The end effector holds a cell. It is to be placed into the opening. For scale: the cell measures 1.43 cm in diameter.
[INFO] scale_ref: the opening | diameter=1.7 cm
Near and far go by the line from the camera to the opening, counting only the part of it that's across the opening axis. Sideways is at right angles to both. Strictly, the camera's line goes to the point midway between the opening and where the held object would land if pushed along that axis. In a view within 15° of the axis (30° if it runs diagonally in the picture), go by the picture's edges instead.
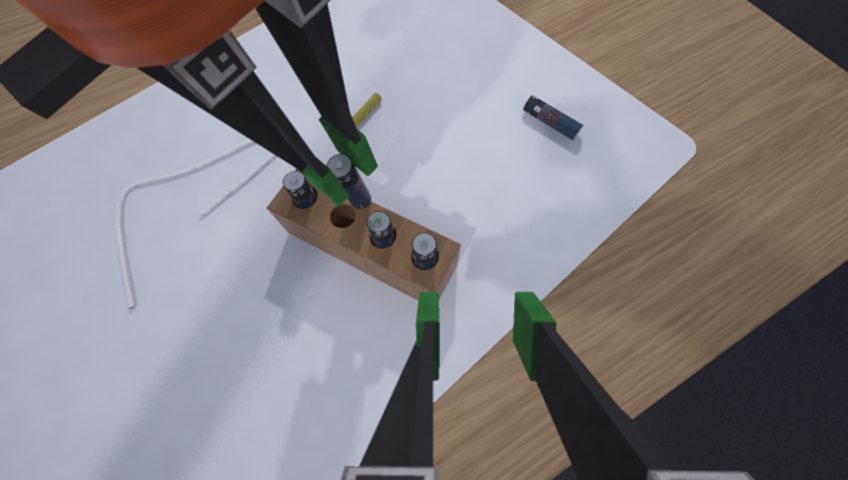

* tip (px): (361,199)
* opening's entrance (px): (342,215)
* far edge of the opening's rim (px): (338,205)
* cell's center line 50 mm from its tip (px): (339,165)
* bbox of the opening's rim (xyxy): [329, 204, 355, 227]
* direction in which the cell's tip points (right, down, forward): [0.07, 0.25, 0.96]
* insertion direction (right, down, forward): [0.02, 0.38, 0.92]
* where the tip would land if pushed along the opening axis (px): (361,200)
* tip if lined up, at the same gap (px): (342,214)
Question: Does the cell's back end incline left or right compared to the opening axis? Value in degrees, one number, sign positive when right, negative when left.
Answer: -5.7
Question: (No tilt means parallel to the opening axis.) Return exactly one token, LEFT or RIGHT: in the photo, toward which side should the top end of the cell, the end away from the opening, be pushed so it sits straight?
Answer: RIGHT
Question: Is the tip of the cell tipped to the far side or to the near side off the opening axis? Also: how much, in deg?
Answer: far side, 5.8 degrees
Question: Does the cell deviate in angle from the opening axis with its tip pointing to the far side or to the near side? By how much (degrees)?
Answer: far side, 5.8 degrees
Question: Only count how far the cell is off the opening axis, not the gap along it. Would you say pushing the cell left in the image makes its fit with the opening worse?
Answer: No
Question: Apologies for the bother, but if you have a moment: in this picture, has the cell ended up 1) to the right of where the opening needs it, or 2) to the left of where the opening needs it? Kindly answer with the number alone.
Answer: 1
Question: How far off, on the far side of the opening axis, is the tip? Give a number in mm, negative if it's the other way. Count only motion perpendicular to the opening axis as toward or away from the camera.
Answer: 5.5
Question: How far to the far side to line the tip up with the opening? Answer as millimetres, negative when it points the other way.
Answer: -5.5
